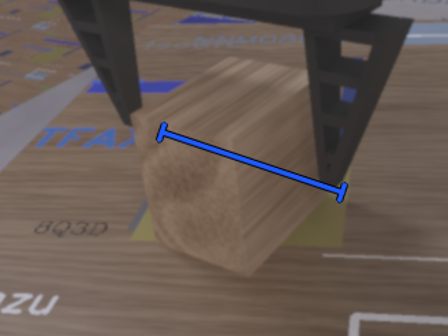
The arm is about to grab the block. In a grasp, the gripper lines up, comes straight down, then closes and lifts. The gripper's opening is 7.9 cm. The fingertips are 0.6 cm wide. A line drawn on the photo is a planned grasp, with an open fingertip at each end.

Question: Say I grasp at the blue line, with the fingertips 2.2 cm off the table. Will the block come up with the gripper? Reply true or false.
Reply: true
